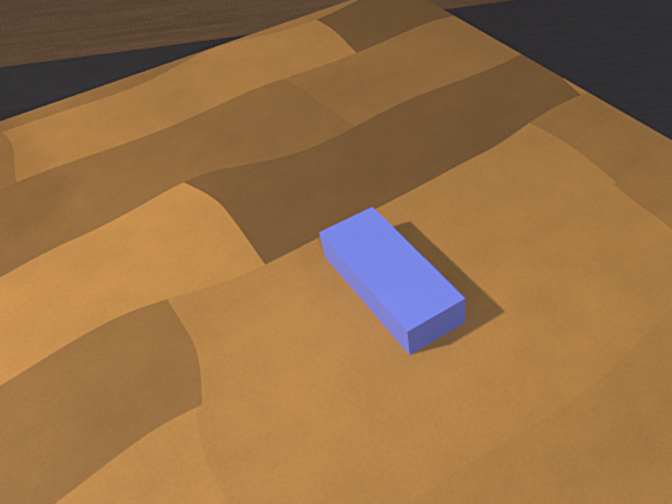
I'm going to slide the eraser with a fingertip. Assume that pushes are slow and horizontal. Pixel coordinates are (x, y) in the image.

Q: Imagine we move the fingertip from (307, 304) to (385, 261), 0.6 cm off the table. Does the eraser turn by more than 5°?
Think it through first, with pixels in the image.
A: In the image, it goes mostly right.
The center of mass is at (389, 275).
The push's line passes above the center of mass.
Pushing right, above the center of mass, turns it clockwise.
Answer: Yes
